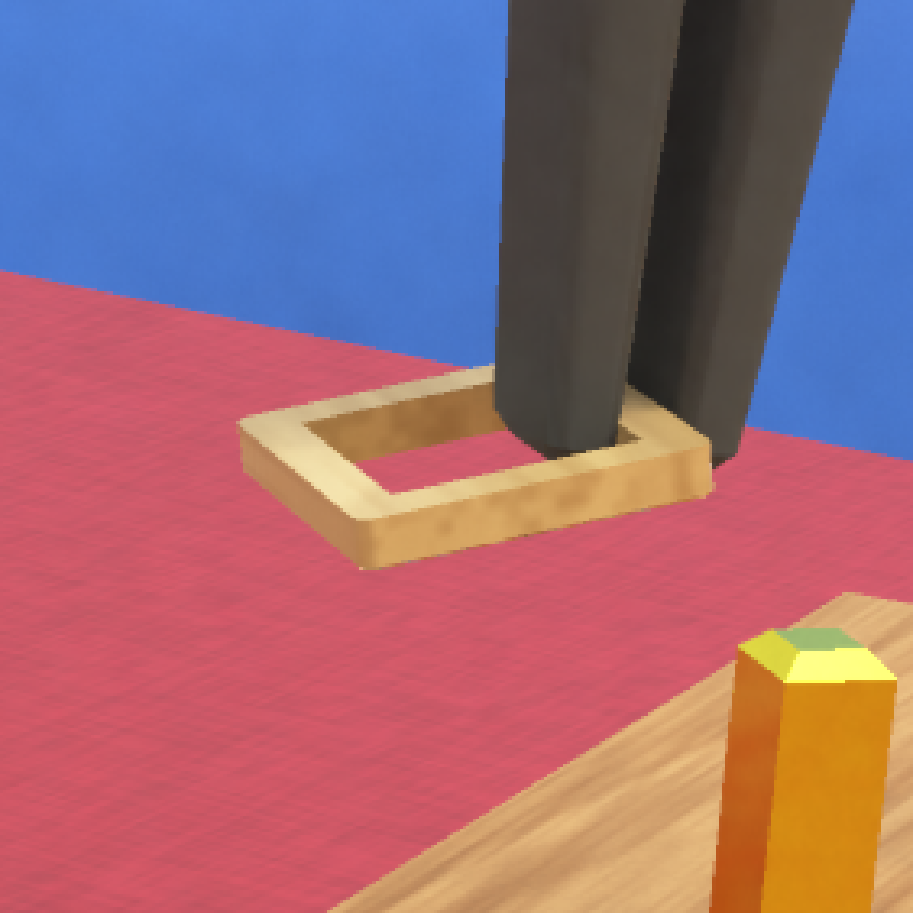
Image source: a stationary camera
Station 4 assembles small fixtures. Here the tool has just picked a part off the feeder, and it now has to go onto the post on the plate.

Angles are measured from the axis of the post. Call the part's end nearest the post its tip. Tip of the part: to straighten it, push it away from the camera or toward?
Toward
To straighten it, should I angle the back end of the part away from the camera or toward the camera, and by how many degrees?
Away from the camera, 4.9 degrees
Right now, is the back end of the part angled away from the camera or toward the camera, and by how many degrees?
Toward the camera, 4.9 degrees
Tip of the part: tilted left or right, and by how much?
Right by 10.0°
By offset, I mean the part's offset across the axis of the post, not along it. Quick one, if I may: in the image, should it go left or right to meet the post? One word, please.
right
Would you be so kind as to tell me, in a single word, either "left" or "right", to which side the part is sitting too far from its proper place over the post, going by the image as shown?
left
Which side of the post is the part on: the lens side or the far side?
the lens side
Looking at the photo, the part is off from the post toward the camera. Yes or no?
Yes
